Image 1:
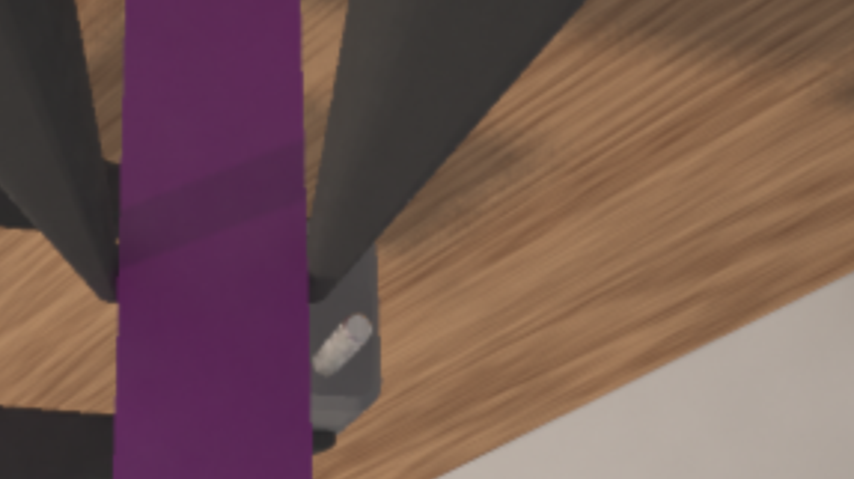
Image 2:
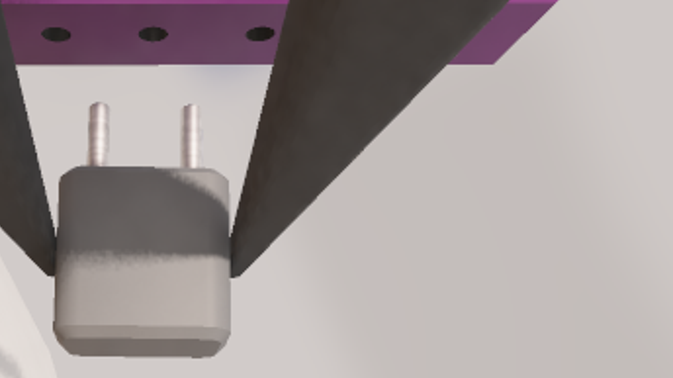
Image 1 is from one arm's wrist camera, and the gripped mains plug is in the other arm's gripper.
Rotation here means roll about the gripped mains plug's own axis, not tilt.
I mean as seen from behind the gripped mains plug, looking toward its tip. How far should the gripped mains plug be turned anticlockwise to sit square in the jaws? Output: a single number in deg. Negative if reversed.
0
